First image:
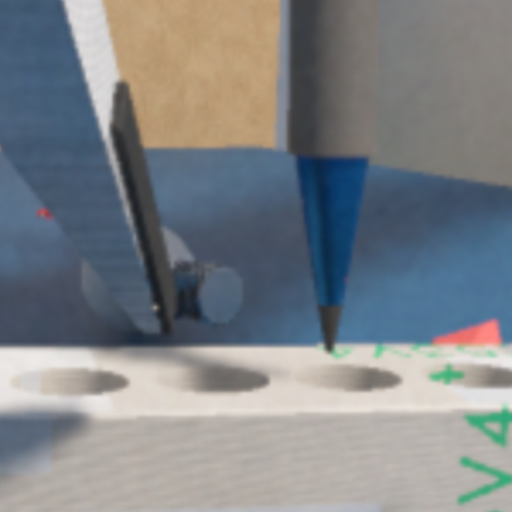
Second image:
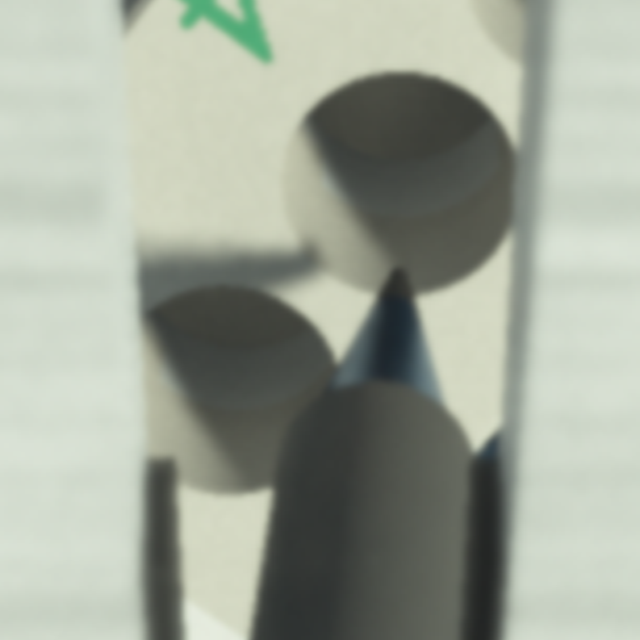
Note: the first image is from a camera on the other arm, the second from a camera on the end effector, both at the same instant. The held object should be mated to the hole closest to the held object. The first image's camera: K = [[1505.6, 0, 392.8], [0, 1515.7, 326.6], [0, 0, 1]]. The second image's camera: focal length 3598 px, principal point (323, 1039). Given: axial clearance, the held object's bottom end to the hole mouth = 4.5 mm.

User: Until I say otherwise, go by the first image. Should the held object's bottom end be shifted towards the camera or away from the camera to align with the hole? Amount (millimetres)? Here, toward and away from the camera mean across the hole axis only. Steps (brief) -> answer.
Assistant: The first image: leading end at (329, 352), hole at (347, 377)
The second image: leading end at (398, 275), hole at (400, 186)
Let g be the gap along the axis, d the offset away from the first image's camera, and s the offset to the right in the first image
s ≈ -2.8 mm
In the first image it looks 3.5 mm out along the axis: 0.97 g + 0.23 d = 3.5
In the second image it looks 6.0 mm out along the axis: 0.4 g - 0.72 d - 0.56 s = 6.0
Solving: g = 4.5 mm, d = -3.7 mm
Answer: away, 3.7 mm
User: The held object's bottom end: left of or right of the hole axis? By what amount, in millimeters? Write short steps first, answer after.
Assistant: Leading end at (329, 352), hole at (347, 377)
Gap along the axis ≈ 4.5 mm
Pushed straight in, it lands at (328, 382)
Its miss has a component of 18.9 px left
Scale that way ≈ 6.74 px/mm
Offset = 18.9 / 6.74 = 2.8 mm
Answer: left, 2.8 mm
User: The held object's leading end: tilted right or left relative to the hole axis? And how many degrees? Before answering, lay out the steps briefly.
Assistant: Leading end at (329, 352)
30 mm back along its center line: (332, 145)
If it were straight, that would be at (338, 145)
The difference has a component of 6.8 px left
At about 7.0 px/mm, that's 6.8 / 7.0 = 1.0 mm
Its tail end leans asin(1.0 / 30) = 2° that way, so its leading end points right
Answer: right, 2°
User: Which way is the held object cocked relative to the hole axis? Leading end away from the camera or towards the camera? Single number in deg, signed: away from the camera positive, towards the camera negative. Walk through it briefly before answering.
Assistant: If it were straight, the held object would be seen about 78° from end-on
It's seen about 79° from end-on
Its tail end leans 79 - 78 = 1° away from the camera, so its leading end points towards the camera
Answer: -1
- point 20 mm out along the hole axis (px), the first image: (353, 244)
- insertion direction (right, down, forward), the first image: [-0.05, 0.98, 0.20]
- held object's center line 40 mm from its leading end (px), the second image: (366, 560)
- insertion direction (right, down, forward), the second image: [0.03, -0.60, 0.80]
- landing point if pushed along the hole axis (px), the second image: (399, 247)
